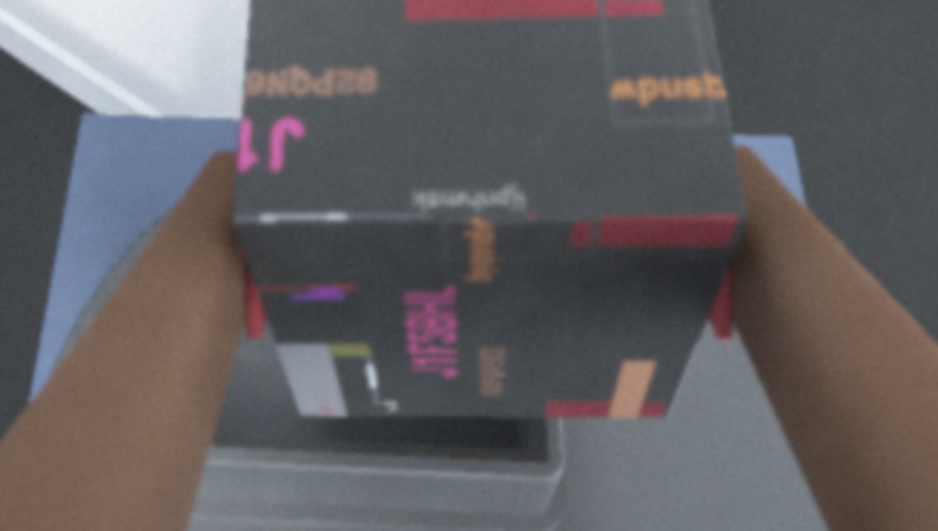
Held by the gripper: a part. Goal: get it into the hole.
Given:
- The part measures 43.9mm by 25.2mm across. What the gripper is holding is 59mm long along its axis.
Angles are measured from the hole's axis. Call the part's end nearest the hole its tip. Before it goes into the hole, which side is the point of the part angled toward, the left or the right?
It's angled toward the right.

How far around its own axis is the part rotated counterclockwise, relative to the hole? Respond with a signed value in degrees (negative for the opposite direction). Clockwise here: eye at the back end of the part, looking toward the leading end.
1

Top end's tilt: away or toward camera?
toward

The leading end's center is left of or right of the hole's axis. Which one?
right

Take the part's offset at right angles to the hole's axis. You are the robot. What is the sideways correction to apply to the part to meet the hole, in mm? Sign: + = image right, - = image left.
-15 mm

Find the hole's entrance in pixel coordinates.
(355, 331)

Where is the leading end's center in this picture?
(477, 312)

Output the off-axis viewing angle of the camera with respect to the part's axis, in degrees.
19

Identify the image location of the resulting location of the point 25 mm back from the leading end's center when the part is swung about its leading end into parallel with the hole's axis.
(492, 229)

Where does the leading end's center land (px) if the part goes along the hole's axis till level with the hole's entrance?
(471, 342)

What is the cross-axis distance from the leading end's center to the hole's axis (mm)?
15
